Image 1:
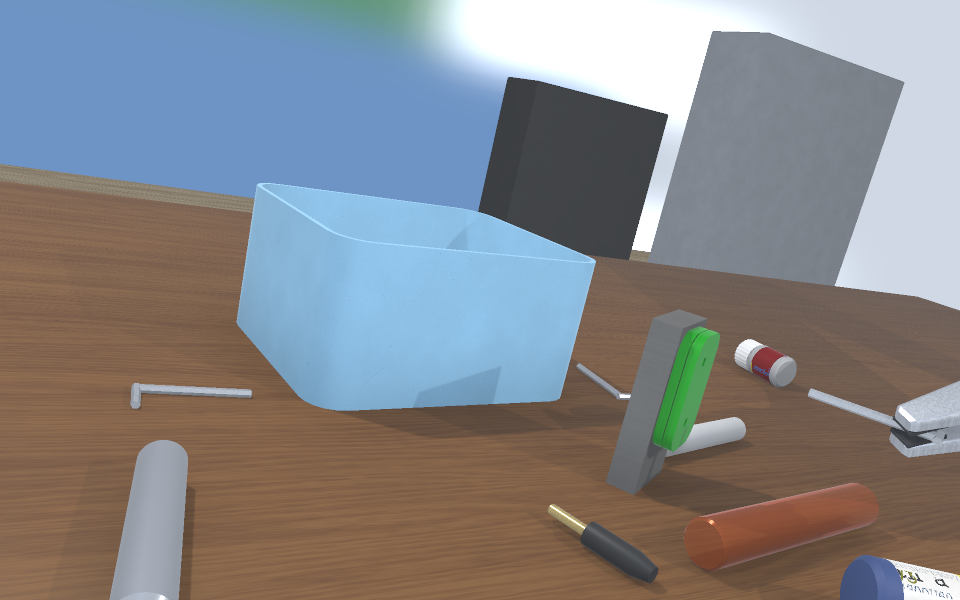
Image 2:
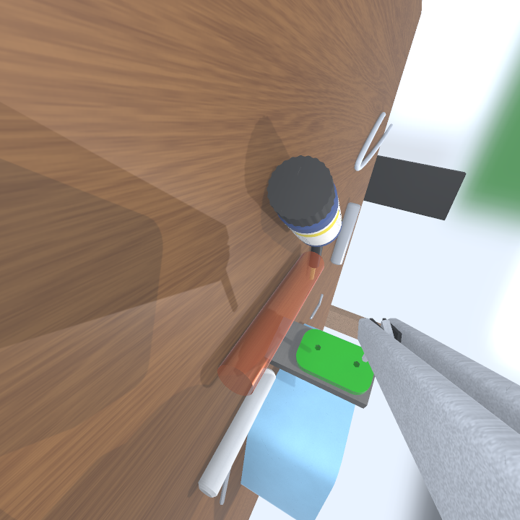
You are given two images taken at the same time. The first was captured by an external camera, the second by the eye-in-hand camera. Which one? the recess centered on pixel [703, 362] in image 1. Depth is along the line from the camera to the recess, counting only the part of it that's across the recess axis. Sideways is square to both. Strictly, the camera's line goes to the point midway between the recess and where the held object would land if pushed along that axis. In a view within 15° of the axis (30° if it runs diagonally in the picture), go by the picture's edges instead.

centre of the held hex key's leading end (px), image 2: [365, 359]
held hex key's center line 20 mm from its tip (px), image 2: [373, 346]
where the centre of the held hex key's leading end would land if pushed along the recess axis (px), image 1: [710, 357]
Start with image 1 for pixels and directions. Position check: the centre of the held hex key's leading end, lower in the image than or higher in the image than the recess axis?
higher
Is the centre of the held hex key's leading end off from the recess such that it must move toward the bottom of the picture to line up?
yes
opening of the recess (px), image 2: [356, 364]
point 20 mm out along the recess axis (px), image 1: [752, 379]
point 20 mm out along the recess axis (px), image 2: [362, 354]
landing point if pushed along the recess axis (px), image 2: [353, 378]
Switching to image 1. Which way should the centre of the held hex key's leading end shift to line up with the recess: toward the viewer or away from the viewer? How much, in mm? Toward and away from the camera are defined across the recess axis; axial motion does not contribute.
9.2 mm toward
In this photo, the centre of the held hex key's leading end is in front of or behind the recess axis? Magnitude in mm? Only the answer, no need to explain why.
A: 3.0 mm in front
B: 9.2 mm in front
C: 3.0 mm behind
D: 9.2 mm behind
D
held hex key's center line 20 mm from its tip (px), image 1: [863, 411]
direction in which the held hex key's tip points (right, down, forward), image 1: [-0.82, -0.31, 0.49]
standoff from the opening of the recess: 39.9 mm
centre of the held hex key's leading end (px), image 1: [809, 392]
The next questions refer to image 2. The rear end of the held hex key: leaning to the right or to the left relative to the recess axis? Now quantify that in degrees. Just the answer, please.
0.0 degrees
